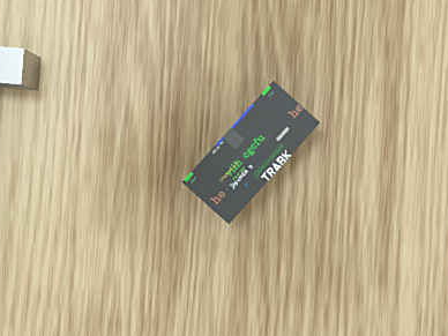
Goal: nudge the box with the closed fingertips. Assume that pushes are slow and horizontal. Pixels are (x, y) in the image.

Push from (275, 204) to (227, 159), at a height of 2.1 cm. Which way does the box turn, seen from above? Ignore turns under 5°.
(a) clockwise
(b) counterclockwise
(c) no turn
a
